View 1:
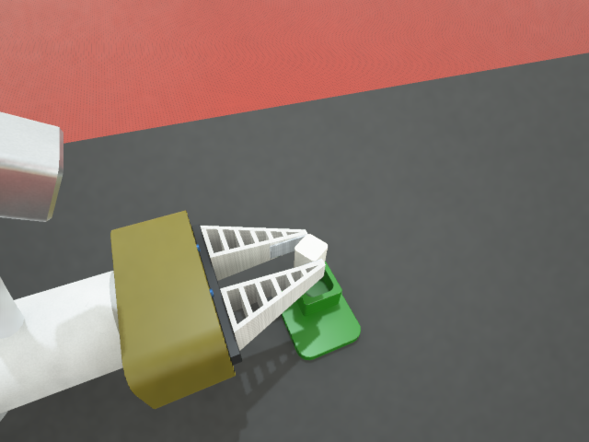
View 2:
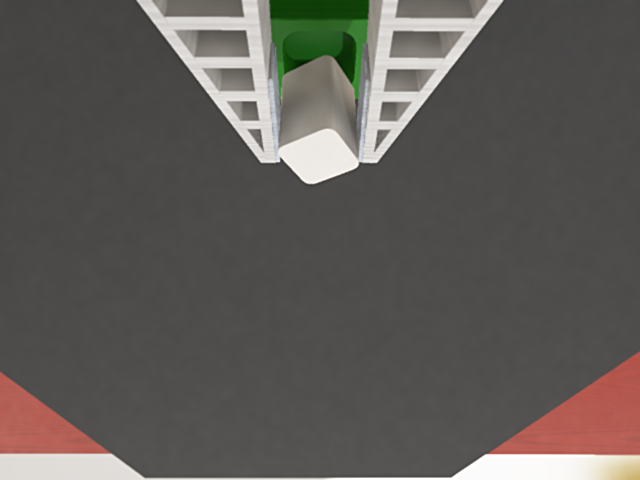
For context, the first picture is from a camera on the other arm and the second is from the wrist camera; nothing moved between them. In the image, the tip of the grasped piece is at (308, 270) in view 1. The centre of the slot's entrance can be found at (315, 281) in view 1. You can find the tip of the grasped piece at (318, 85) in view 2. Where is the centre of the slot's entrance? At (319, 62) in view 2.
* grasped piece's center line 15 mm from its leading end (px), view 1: (309, 259)
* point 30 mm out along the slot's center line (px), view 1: (319, 260)
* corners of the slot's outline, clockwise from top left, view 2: (281, 30), (357, 31), (353, 91), (285, 90)
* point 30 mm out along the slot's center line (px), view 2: (319, 125)
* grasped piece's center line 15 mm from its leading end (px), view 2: (318, 120)
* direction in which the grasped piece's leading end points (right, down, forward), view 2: [-0.01, -0.83, 0.55]
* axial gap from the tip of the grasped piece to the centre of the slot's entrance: 0.021 m
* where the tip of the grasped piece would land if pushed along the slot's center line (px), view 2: (318, 42)
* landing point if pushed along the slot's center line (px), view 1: (306, 284)

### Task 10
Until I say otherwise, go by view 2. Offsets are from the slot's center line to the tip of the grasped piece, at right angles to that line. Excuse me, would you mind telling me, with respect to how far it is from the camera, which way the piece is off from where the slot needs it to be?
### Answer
Too near the camera

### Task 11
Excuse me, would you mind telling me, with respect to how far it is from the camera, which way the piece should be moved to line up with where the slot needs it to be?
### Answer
Farther from the camera

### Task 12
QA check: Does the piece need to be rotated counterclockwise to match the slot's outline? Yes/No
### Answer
No

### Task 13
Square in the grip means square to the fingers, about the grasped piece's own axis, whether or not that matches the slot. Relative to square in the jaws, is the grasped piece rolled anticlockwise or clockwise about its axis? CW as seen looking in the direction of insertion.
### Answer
anticlockwise

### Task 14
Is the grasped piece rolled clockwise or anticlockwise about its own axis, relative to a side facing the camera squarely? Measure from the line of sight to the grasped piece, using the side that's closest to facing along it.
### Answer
anticlockwise

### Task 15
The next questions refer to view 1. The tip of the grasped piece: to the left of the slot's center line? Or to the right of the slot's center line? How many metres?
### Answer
0.007 m left
